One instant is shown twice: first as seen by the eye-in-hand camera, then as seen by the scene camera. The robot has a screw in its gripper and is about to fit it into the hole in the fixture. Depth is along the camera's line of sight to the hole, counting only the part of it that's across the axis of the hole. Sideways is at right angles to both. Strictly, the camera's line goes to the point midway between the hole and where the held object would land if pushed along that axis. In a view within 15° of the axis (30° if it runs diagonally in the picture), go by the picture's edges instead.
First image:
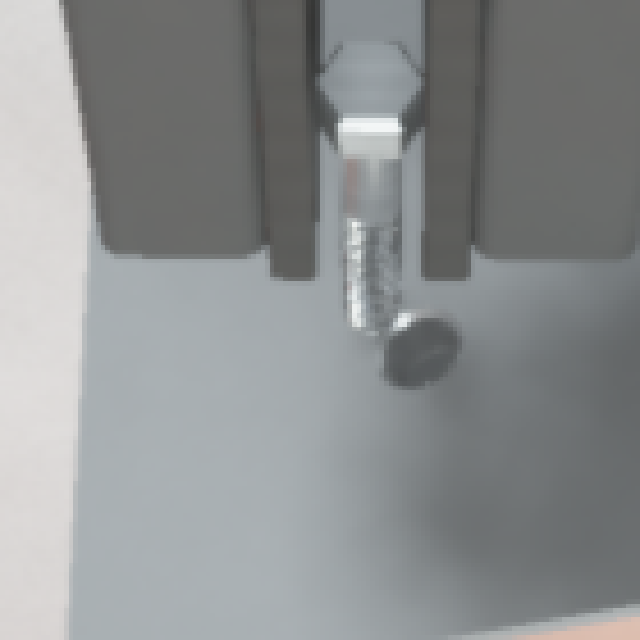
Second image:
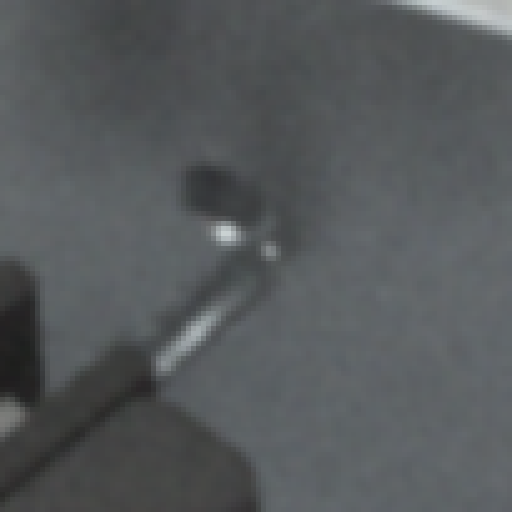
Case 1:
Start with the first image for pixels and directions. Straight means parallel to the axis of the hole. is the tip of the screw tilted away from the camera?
yes
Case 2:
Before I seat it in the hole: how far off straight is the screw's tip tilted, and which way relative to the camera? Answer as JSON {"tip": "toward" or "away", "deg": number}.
{"tip": "away", "deg": 10}
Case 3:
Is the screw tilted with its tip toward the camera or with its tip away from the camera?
It's tilted 10° with its tip away from the camera.
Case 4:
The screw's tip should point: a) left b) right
b
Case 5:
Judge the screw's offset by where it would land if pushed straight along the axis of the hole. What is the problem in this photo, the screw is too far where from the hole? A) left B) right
A
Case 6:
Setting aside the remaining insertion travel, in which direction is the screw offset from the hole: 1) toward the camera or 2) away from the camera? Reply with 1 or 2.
2
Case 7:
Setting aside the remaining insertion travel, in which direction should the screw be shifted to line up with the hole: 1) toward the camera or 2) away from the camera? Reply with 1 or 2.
1
